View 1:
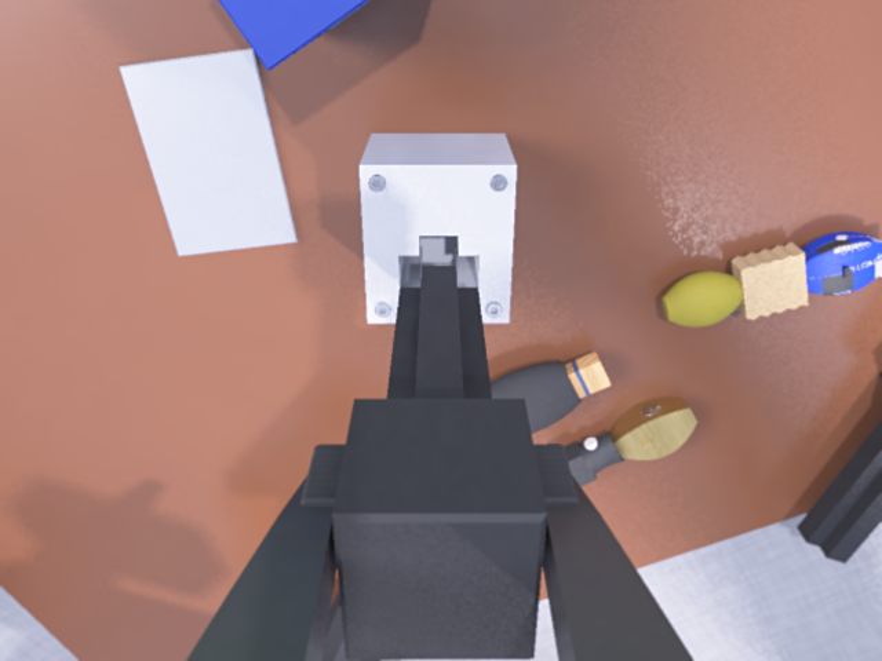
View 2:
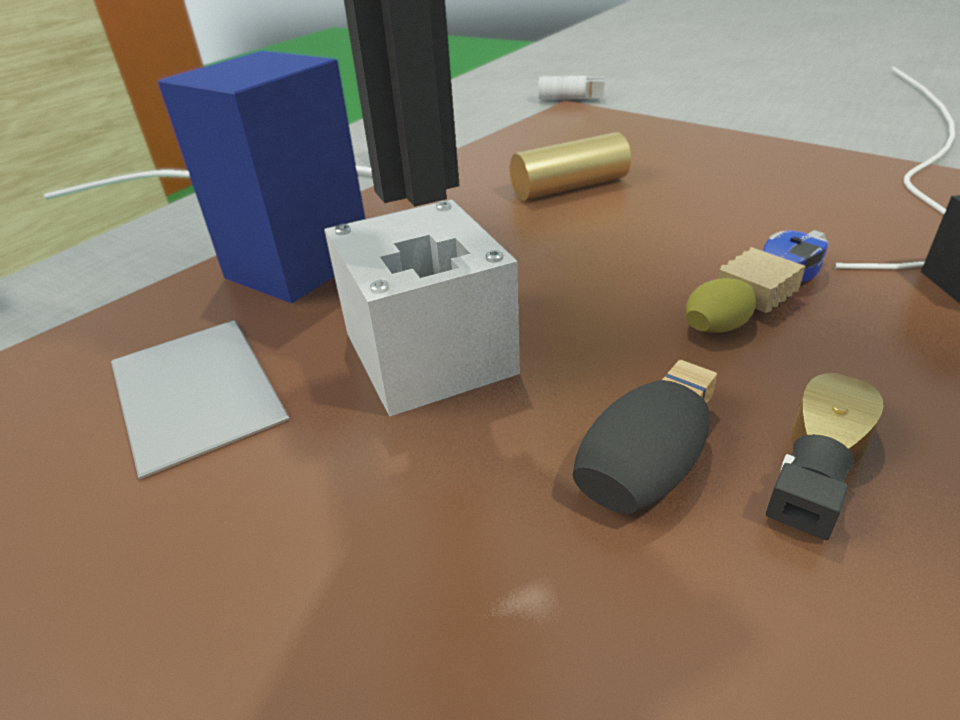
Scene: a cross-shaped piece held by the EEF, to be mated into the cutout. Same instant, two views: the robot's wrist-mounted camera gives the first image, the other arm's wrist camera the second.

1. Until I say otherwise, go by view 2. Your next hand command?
It's lined up and straight, so slide it straight in.
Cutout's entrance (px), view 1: (439, 273)
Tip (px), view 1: (439, 302)
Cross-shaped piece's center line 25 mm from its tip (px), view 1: (439, 340)
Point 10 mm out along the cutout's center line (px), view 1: (439, 285)
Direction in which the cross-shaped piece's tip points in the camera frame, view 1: [0.00, -0.46, 0.89]
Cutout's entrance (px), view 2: (425, 255)
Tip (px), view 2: (417, 189)
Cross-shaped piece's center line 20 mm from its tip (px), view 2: (409, 123)
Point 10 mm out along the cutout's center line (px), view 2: (421, 227)
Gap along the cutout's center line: 23.0 mm
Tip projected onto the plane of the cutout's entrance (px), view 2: (425, 255)
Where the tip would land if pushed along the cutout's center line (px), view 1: (439, 273)
